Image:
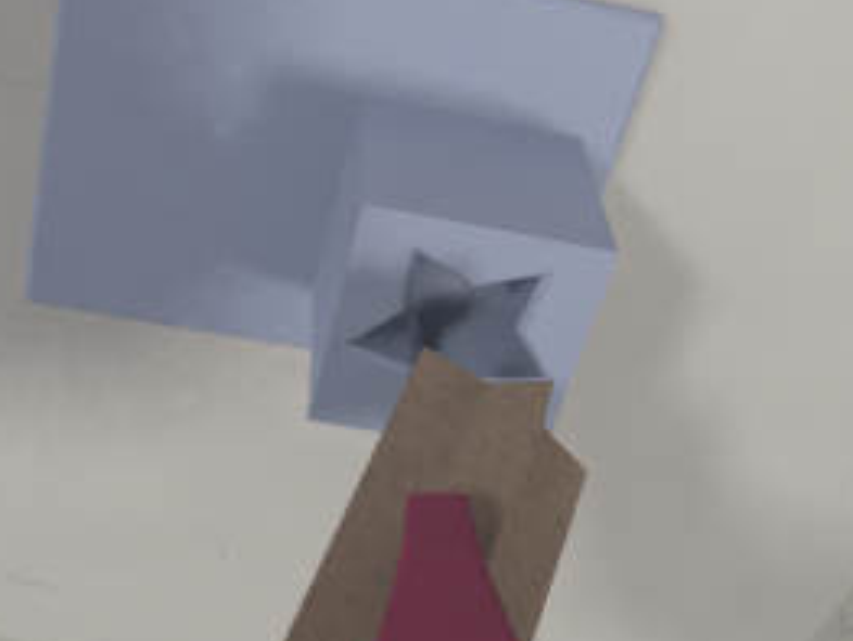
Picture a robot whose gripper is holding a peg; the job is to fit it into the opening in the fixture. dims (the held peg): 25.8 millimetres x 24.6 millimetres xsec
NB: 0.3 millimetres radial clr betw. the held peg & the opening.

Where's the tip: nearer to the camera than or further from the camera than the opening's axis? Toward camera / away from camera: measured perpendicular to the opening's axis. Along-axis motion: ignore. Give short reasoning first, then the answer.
Tip at [487, 419], opening at [457, 339]
Gap along the axis ≈ 15.3 mm
Pushed straight in, it lands at [477, 346]
Its miss has a component of 9.6 px further from the camera
Scale that way ≈ 6.14 px/mm
Offset = 9.6 / 6.14 = 1.6 mm
=> further
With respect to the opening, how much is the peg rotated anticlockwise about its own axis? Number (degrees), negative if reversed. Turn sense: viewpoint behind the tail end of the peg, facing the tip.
13
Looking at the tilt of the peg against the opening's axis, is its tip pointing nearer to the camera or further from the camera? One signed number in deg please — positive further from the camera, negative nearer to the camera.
-9
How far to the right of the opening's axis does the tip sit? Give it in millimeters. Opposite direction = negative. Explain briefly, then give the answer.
Tip at [487, 419], opening at [457, 339]
Gap along the axis ≈ 15.3 mm
Pushed straight in, it lands at [477, 346]
Its miss has a component of 18.9 px to the right
Scale that way ≈ 7.57 px/mm
Offset = 18.9 / 7.57 = 2.5 mm
=> 2.5
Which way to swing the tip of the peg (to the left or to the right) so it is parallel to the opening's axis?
left
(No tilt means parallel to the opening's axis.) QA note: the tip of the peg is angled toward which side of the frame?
Right
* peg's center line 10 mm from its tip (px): [462, 482]
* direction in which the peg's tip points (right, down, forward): [0.35, -0.64, 0.69]
